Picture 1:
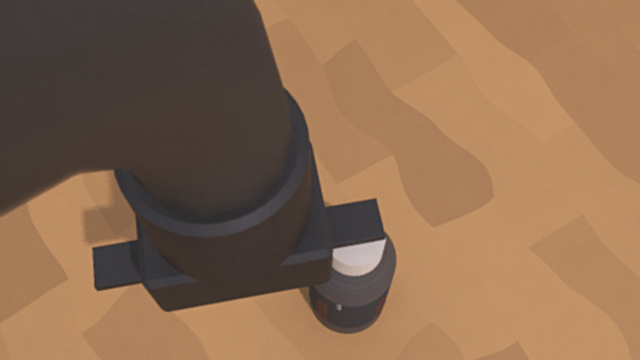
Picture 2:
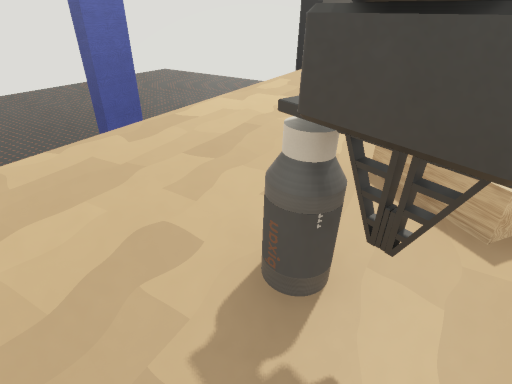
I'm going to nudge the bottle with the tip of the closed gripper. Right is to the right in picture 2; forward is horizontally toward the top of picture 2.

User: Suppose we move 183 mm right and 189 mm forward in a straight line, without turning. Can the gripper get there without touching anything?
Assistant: Yes
